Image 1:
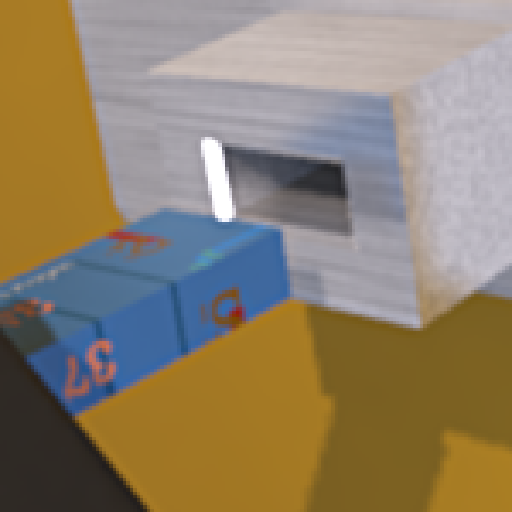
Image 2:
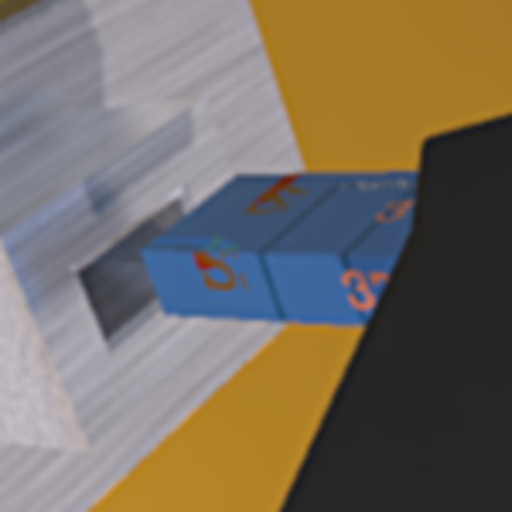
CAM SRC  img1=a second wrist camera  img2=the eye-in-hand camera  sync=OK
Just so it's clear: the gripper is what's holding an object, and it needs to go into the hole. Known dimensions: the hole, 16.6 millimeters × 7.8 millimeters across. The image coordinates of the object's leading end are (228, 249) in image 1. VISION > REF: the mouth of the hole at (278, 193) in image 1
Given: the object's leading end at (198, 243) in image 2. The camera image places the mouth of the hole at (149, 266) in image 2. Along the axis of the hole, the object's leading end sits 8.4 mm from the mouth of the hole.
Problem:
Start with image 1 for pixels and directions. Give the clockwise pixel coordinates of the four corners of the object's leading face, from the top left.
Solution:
(170, 211), (281, 229), (290, 291), (180, 268)
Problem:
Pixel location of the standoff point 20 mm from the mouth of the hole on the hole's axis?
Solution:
(137, 271)
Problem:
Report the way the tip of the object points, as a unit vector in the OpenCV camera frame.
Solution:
[0.79, -0.38, 0.48]
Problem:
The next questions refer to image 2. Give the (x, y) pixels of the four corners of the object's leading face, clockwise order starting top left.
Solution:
(141, 252), (233, 179), (251, 234), (163, 309)
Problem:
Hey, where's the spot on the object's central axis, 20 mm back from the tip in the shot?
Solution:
(365, 245)
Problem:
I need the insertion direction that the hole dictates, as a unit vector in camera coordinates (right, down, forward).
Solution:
[-0.88, 0.05, 0.47]
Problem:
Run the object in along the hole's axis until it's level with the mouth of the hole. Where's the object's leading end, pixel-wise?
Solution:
(138, 244)
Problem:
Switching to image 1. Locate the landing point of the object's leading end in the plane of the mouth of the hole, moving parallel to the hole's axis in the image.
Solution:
(284, 218)
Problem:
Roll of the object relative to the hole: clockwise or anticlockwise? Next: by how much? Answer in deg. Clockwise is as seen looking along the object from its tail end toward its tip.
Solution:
anticlockwise, 0.8°
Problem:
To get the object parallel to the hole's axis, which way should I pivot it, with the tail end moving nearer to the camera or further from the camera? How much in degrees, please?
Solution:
further, 1.1°
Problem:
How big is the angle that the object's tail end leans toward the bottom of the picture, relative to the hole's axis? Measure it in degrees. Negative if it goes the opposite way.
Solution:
-2.1
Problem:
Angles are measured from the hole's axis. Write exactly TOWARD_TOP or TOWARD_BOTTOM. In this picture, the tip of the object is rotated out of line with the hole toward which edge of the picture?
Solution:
TOWARD_BOTTOM
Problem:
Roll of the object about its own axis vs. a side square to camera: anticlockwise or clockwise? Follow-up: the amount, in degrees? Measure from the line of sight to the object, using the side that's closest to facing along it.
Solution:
clockwise, 26.3°
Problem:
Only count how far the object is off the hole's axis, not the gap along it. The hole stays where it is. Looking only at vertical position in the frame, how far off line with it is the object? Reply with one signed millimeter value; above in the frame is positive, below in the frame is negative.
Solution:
-2.4 mm
